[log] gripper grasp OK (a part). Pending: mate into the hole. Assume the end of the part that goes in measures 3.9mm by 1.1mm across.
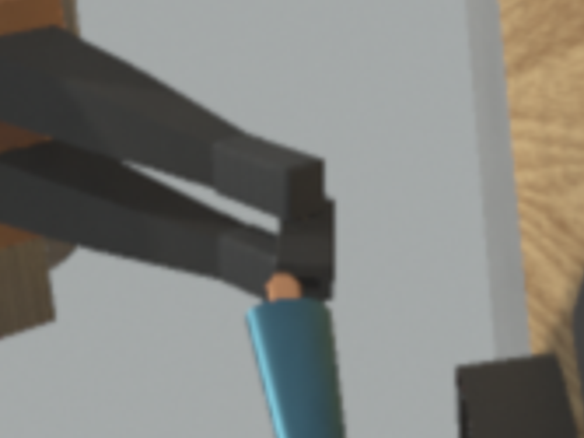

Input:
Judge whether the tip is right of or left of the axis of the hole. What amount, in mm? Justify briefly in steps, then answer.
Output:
Tip at x=281, y=277, hole at x=304, y=283
Gap along the axis ≈ 2.4 mm
Pushed straight in, it lands at x=282, y=269
Its miss has a component of 23.1 px left
Scale that way ≈ 7.78 px/mm
Offset = 23.1 / 7.78 = 3.0 mm
So: 3.0 mm left

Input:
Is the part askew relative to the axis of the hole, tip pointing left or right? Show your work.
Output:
Tip at x=281, y=277
30 mm back along its center line: x=308, y=423
If it were straight, that would be at x=273, y=394
The difference has a component of 36.6 px right
At about 9.05 px/mm, that's 36.6 / 9.05 = 4.0 mm
Its rear end leans asin(4.0 / 30) = 8° that way, so its tip points left
So: Left

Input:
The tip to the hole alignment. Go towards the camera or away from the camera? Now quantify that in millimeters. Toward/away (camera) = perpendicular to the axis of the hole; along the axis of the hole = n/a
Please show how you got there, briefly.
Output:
Tip at x=281, y=277, hole at x=304, y=283
Gap along the axis ≈ 2.4 mm
Pushed straight in, it lands at x=282, y=269
Its miss has a component of 12.6 px towards the camera
Scale that way ≈ 7.27 px/mm
Offset = 12.6 / 7.27 = 1.7 mm
So: 1.7 mm away

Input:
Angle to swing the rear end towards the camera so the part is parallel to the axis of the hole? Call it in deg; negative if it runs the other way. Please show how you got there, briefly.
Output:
Tip at x=281, y=277
30 mm back along its center line: x=308, y=423
If it were straight, that would be at x=273, y=394
The difference has a component of 29.1 px away from the camera
At about 7.93 px/mm, that's 29.1 / 7.93 = 3.7 mm
Its rear end leans asin(3.7 / 30) = 7° that way, so its tip points towards the camera
So: 7
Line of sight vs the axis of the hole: 25 degrees
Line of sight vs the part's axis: 32 degrees
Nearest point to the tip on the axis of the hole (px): x=304, y=291
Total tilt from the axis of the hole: 10 degrees
